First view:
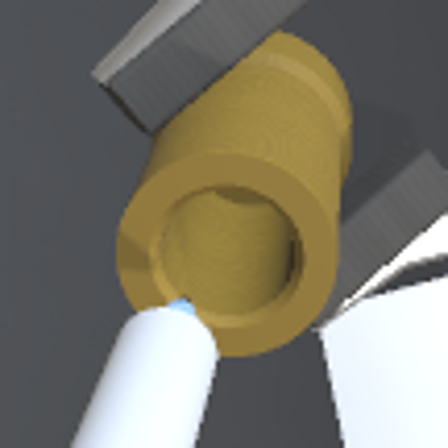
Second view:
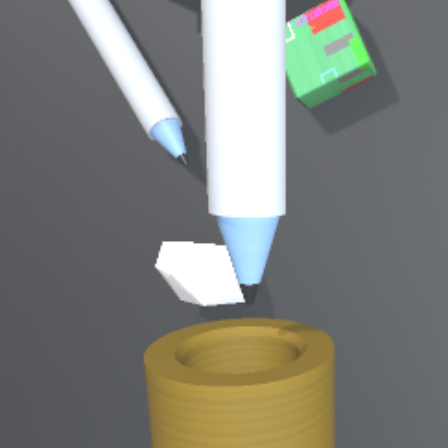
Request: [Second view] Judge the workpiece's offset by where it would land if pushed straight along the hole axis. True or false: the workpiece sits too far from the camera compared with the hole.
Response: True

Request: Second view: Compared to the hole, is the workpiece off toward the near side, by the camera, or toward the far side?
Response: Toward the far side, 5.8 mm.

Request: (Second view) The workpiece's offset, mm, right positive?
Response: 1.4 mm

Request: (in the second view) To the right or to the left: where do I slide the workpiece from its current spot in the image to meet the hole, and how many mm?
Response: To the left, 1.4 mm
